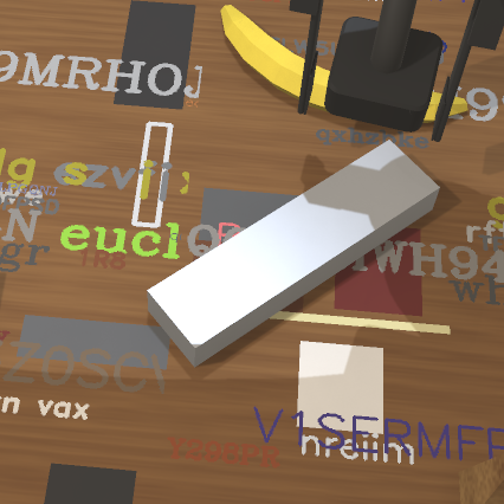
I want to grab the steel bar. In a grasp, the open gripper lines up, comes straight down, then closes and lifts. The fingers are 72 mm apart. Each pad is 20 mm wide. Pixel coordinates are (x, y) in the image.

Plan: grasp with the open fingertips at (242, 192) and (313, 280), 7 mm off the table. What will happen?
A finger hits the steel bar on the way in.
